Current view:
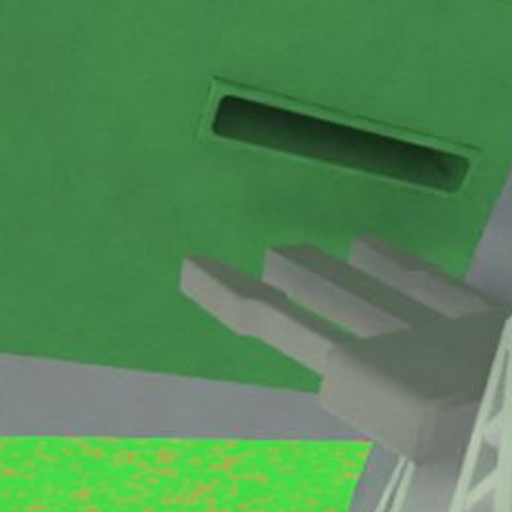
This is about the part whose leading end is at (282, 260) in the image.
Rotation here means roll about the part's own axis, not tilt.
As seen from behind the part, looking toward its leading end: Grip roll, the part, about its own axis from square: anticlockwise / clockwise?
anticlockwise

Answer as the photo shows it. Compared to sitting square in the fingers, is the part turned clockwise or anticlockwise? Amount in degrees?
anticlockwise, 8 deg
